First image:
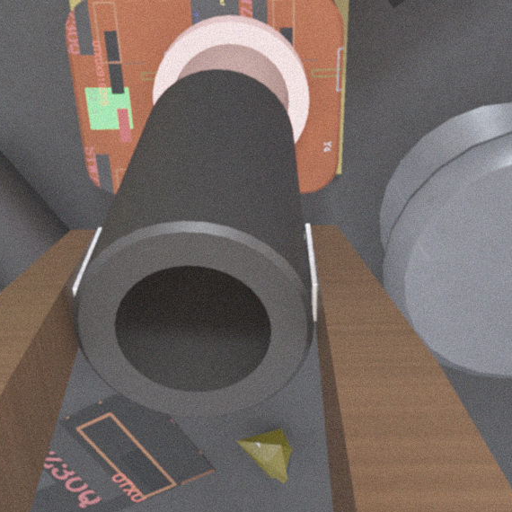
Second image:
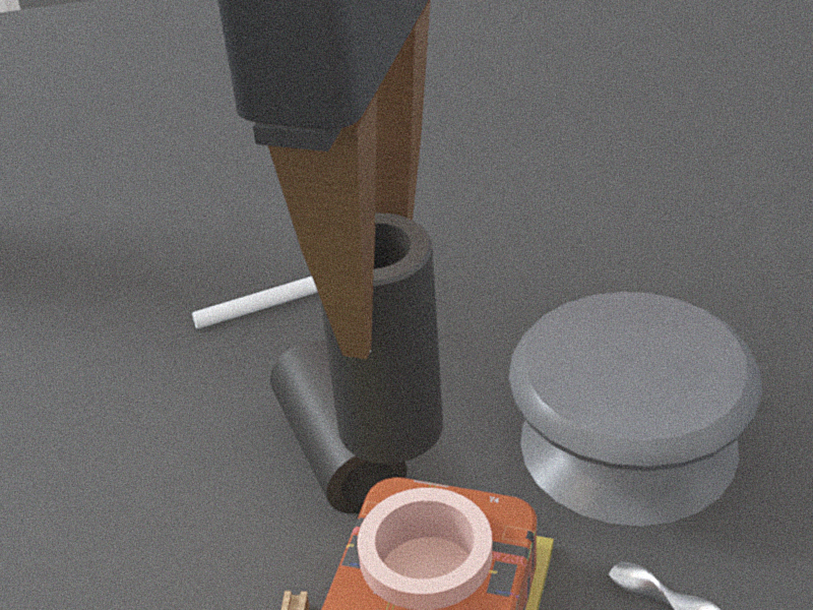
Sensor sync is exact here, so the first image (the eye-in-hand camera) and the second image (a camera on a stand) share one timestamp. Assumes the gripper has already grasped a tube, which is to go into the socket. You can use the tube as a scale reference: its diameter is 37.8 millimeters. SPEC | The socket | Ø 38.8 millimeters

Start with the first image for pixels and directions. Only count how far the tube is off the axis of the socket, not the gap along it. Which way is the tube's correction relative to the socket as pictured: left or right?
Right

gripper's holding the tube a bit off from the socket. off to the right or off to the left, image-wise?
to the left

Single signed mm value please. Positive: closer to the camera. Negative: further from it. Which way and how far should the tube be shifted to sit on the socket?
-8.9
